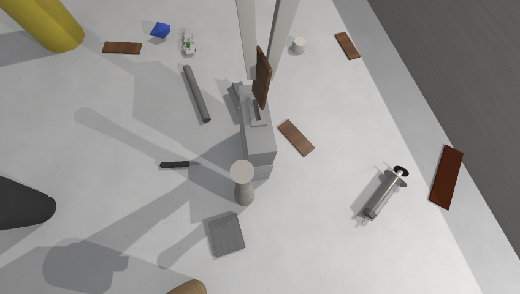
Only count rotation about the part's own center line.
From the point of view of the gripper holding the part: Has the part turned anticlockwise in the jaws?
Yes
